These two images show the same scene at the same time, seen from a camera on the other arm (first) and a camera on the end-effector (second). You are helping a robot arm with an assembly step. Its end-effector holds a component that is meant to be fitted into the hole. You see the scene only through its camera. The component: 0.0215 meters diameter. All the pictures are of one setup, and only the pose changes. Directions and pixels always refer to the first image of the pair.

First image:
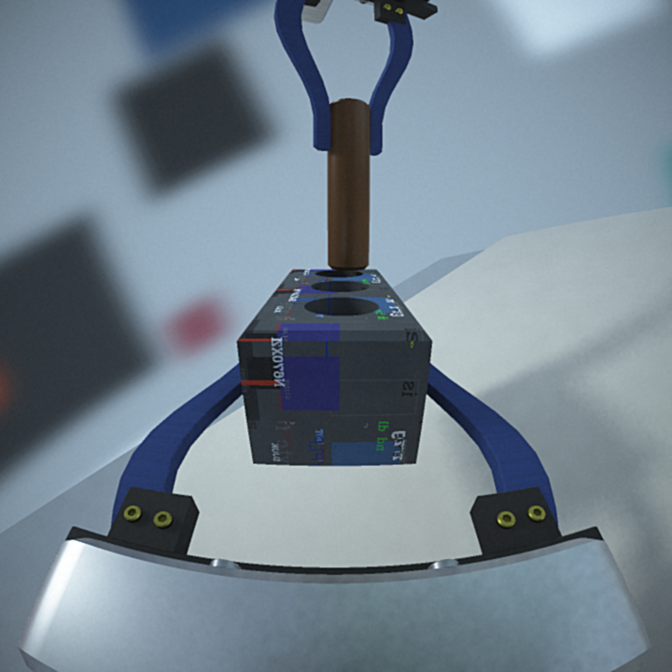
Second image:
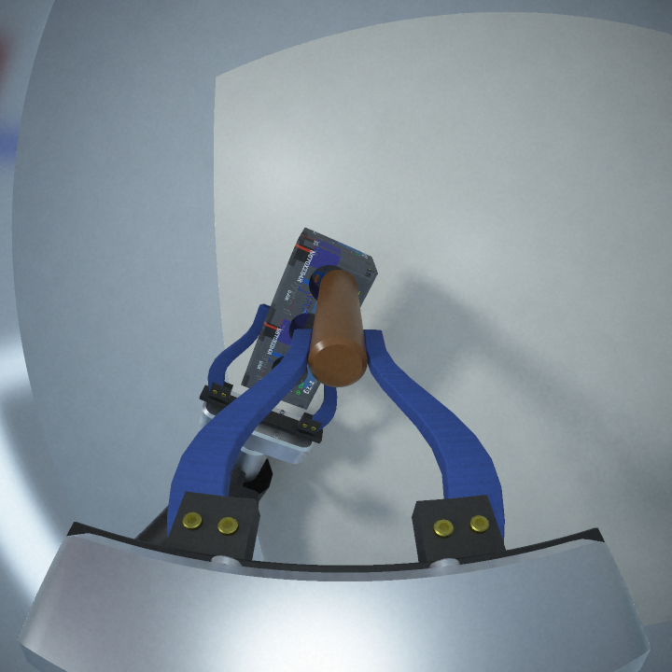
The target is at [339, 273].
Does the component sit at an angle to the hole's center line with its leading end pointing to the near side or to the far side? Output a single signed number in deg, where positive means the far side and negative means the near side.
0
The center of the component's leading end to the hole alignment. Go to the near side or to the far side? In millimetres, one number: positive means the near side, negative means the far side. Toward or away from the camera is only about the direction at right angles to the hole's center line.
2
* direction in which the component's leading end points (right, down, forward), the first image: [0.00, 0.94, 0.34]
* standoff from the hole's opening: 2 mm

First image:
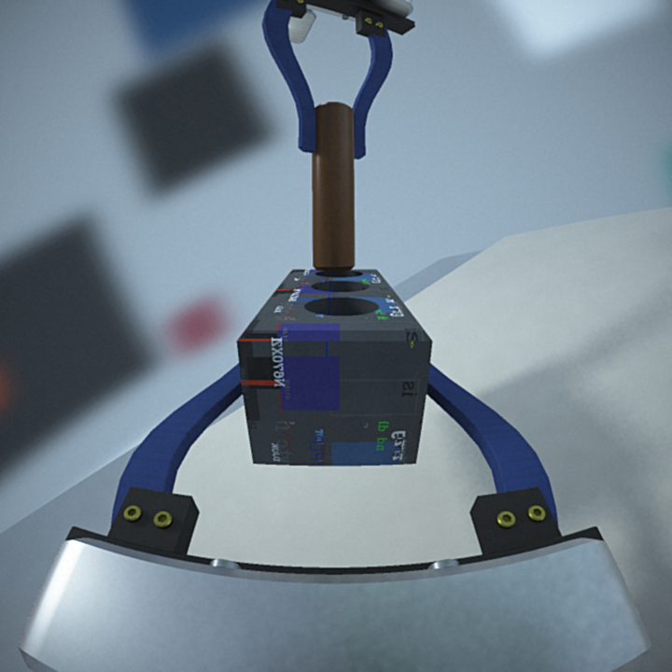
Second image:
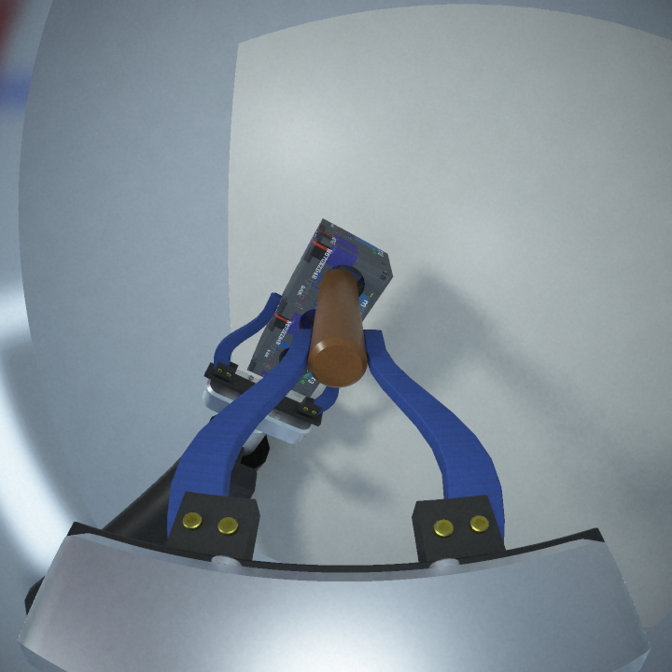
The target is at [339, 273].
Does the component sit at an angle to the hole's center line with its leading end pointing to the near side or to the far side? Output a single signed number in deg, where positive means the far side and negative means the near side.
-6
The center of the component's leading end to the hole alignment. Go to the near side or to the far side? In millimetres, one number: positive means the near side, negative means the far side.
-1
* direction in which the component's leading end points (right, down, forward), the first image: [0.01, 0.97, 0.24]
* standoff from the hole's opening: 2 mm

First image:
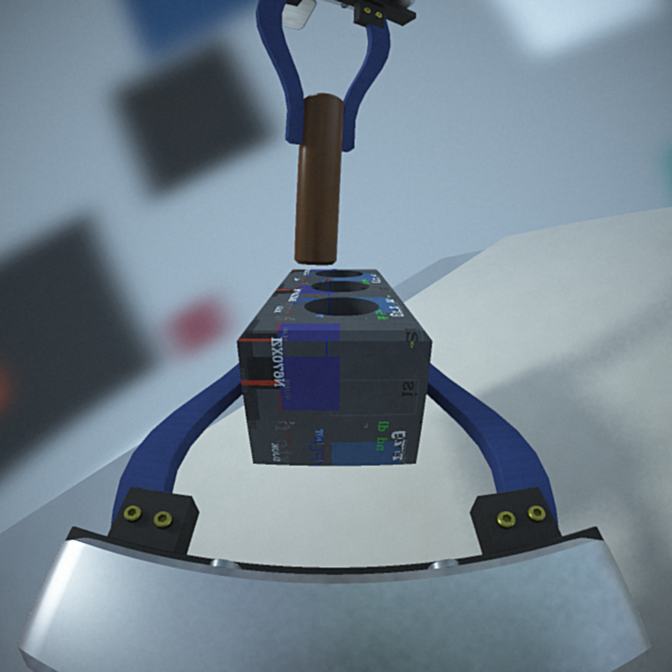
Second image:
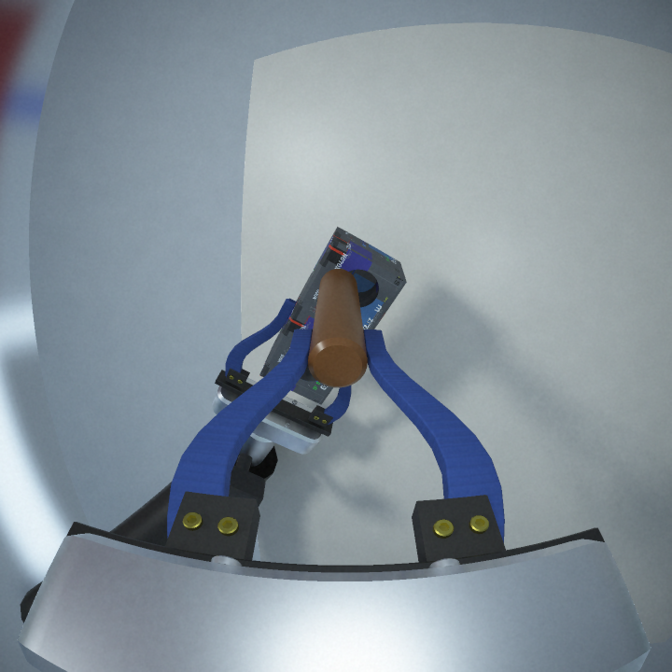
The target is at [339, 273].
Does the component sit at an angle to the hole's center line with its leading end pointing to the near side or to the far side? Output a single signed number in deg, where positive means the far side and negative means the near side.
-3
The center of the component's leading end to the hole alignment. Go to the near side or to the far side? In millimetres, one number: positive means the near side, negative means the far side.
-2
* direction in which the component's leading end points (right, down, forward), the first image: [-0.04, 0.96, 0.28]
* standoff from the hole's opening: 5 mm

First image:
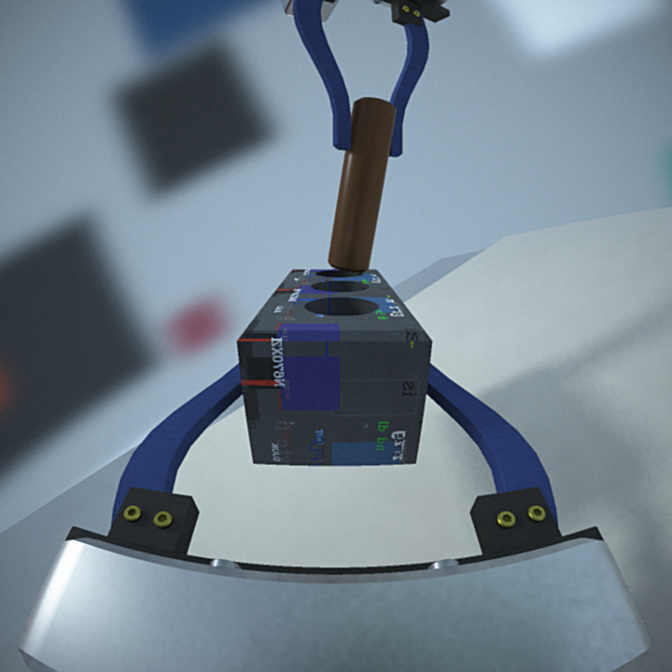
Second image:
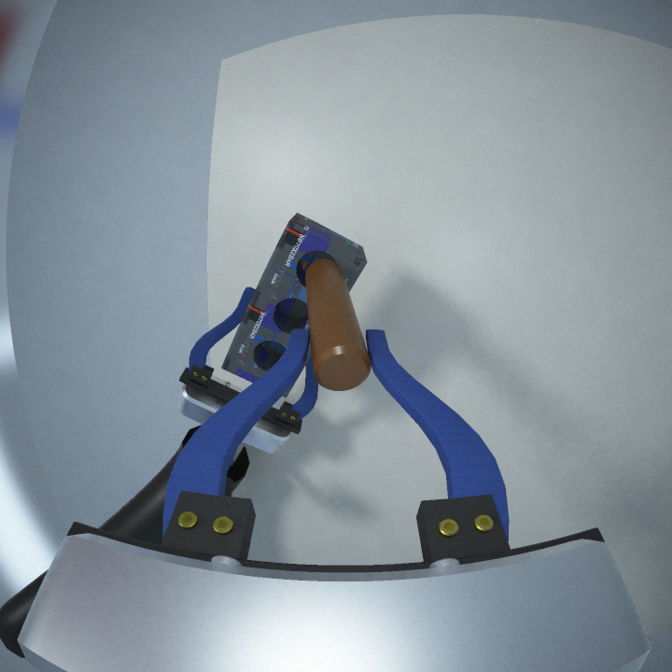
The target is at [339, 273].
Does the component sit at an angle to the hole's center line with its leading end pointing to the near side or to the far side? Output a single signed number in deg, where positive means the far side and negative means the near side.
2
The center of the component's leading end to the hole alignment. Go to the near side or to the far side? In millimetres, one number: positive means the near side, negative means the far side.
0
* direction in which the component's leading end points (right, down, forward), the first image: [-0.15, 0.92, 0.37]
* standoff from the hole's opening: 3 mm

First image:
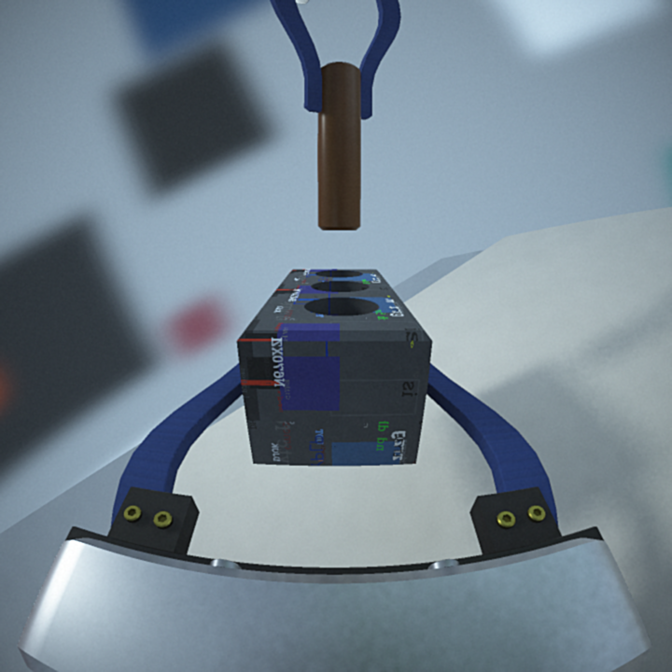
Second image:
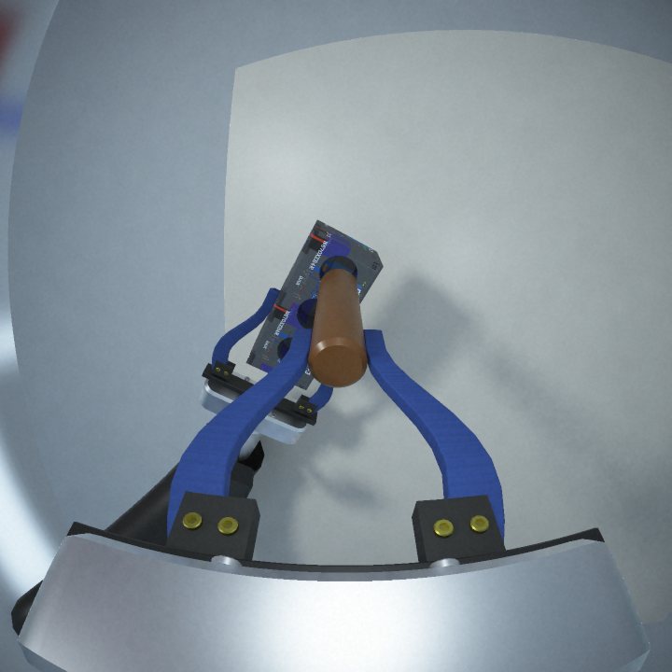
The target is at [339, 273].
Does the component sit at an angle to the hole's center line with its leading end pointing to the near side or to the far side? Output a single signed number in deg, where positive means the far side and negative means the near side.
0
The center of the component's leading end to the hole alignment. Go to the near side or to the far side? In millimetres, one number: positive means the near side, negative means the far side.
0
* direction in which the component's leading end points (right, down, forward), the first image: [0.00, 0.94, 0.34]
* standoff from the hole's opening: 22 mm
